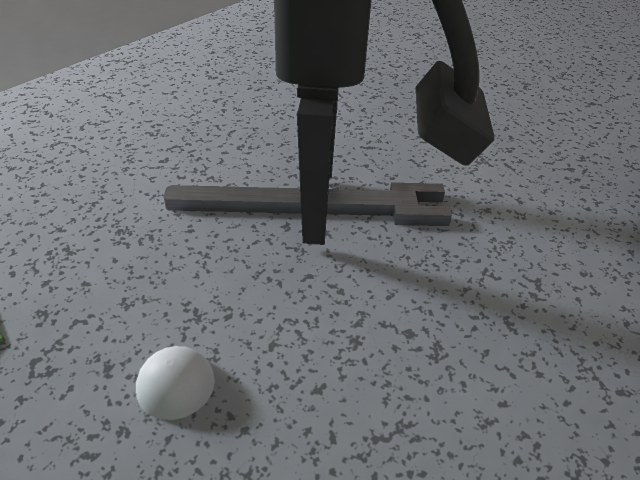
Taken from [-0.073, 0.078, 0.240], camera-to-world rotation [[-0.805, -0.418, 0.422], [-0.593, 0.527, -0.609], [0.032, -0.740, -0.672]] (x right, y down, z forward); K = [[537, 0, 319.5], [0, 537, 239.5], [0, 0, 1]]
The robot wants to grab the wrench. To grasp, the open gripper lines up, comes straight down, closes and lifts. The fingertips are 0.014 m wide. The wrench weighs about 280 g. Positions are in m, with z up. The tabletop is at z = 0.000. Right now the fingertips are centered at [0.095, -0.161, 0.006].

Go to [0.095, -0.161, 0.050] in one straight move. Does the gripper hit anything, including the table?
No
